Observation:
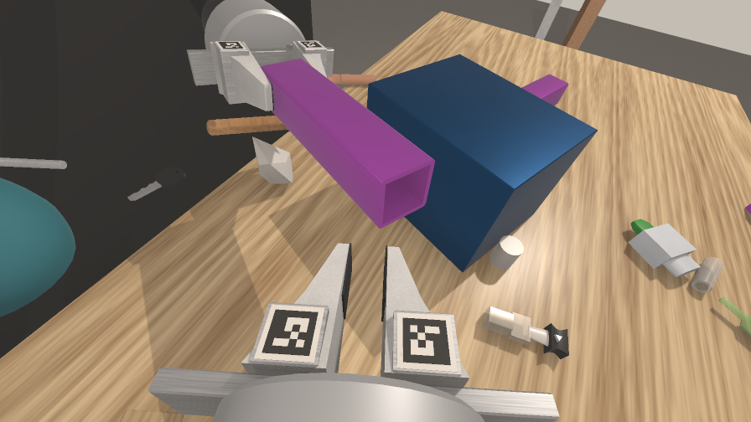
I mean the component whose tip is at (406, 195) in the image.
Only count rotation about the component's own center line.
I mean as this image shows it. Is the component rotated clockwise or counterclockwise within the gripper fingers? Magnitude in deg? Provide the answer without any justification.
8 deg counterclockwise

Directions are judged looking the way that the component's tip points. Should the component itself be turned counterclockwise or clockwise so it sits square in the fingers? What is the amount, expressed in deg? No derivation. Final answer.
8 deg counterclockwise

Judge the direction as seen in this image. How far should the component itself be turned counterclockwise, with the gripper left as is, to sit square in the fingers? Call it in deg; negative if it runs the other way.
-8
